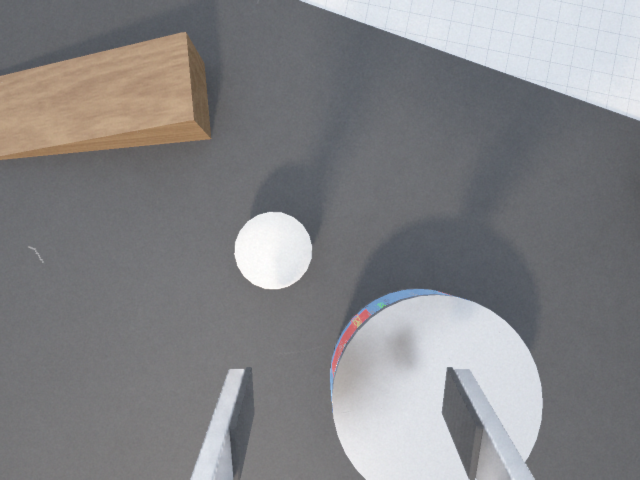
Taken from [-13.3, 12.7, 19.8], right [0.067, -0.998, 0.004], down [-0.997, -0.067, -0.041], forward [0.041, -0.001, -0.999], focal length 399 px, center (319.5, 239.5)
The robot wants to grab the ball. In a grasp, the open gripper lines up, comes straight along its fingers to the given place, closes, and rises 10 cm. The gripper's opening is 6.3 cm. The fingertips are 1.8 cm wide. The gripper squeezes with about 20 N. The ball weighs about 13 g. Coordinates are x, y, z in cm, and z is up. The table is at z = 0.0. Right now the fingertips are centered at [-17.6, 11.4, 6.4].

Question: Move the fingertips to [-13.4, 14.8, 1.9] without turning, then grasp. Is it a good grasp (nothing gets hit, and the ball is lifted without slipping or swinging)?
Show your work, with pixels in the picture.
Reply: Open fingertips: [202, 256] and [342, 256]
Their height above the table: 1.9 cm
Way in: clear.
The fingers overlap it by 1.5 cm from their tips.
Width at the pads: 3.3 cm
Once gripped, the pads press on it about 10° from head-on.
Weight: about 13 g
Center of mass: [273, 250]
The pads can hold that.
Answer: Yes

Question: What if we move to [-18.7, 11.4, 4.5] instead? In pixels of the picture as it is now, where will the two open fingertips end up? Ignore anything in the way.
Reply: [259, 400] and [426, 400]

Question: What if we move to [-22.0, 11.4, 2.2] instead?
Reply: [262, 459] and [408, 459]
